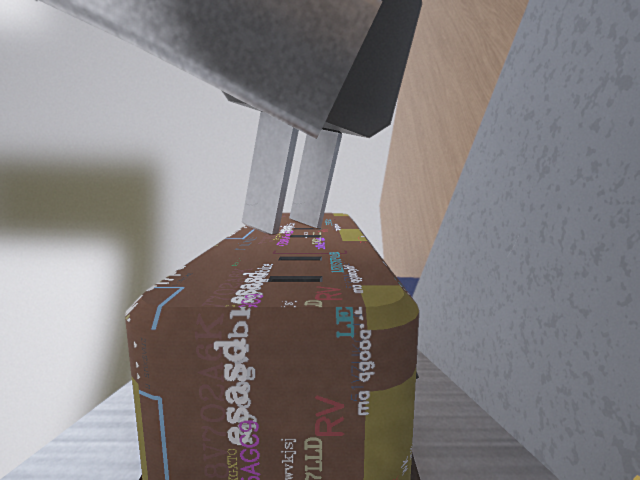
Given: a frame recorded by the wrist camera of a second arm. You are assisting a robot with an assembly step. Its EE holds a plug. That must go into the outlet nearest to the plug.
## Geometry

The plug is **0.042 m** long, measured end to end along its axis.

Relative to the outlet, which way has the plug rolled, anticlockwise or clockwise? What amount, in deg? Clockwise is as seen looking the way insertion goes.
Clockwise, 32°

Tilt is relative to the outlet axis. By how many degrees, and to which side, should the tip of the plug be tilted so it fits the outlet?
12° to the right

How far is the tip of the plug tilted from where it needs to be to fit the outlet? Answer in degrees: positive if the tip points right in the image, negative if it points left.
-12°

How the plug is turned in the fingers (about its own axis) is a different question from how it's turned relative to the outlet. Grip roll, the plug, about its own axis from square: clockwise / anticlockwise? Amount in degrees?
Clockwise, 33°

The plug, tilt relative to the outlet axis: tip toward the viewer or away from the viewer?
Away

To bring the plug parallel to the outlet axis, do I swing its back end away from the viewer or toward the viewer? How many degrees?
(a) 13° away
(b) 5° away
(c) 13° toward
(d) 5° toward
b

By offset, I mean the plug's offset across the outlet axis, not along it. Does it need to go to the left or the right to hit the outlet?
right

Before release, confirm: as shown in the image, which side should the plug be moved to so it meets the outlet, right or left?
Right

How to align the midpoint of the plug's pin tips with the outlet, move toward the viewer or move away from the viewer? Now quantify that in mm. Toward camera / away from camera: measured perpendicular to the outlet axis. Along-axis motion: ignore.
Toward, 3.6 mm

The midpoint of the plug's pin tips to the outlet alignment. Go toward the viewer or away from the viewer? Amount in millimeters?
Toward, 3.6 mm

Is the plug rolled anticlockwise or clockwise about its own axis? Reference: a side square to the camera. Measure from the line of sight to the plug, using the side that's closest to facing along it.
Clockwise
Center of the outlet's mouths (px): (298, 267)
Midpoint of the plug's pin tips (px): (283, 227)
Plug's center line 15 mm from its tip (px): (302, 137)
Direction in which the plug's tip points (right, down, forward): [-0.22, 0.94, 0.25]
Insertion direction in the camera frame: [0.00, 0.98, 0.18]
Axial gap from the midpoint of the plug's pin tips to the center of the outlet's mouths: 6.2 mm
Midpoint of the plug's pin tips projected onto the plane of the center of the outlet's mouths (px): (284, 262)
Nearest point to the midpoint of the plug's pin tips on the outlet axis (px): (297, 230)
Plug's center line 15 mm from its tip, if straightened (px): (282, 135)
